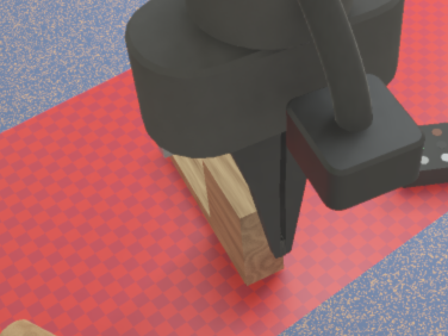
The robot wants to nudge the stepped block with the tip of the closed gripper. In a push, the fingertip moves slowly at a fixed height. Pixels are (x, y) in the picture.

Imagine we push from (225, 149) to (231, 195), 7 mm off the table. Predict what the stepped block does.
It slides, and turns counterclockwise by about 10° (seen from above).
